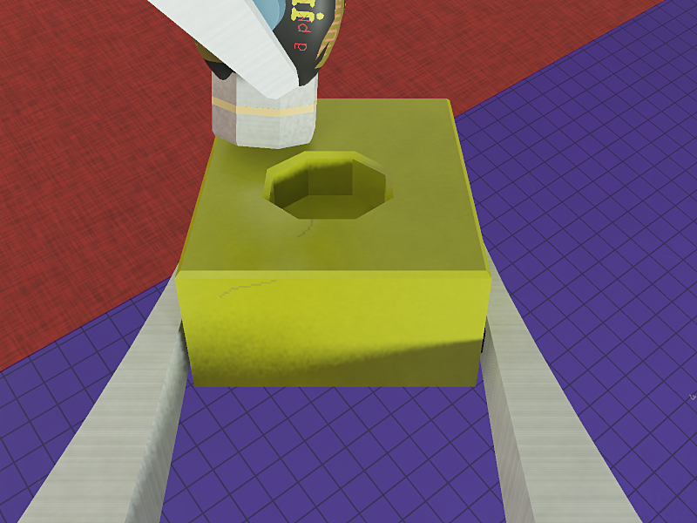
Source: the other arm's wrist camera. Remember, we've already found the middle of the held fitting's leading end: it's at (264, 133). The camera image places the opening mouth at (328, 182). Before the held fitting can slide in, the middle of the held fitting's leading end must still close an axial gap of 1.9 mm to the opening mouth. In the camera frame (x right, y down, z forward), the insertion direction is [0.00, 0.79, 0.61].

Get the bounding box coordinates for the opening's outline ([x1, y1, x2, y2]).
[269, 153, 387, 215]

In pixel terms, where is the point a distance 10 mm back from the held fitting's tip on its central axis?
(266, 68)

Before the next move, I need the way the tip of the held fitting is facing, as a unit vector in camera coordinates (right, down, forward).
[-0.07, 0.90, 0.43]

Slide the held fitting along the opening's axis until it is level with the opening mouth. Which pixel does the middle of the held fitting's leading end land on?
(265, 144)

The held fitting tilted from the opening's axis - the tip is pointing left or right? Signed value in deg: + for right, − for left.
-5

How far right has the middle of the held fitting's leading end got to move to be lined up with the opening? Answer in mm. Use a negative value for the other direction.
+9

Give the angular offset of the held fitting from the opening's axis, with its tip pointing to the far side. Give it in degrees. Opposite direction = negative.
-12

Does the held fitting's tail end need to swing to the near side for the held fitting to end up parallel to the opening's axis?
Yes

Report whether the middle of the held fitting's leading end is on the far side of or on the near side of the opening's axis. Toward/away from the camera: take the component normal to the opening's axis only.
Far side

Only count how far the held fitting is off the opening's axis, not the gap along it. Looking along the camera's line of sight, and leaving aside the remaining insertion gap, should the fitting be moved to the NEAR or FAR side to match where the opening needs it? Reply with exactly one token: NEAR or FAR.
NEAR
